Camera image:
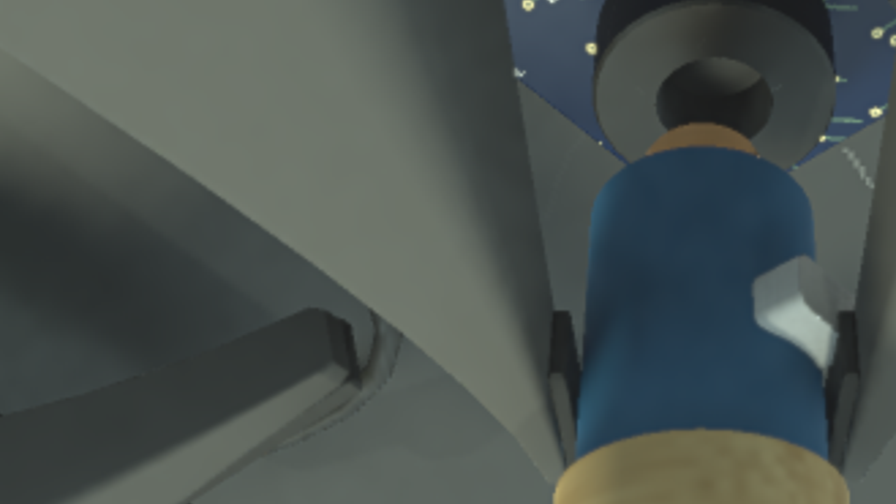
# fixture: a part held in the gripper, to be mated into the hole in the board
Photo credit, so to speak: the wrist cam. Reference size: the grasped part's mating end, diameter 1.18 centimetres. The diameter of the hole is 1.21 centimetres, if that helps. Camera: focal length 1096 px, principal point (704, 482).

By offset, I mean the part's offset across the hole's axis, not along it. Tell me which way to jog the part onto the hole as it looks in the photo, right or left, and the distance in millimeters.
Right, 1.2 millimeters
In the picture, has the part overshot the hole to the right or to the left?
It has overshot to the left.
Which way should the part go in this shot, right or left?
It should go right.
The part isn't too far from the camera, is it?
No, it isn't.
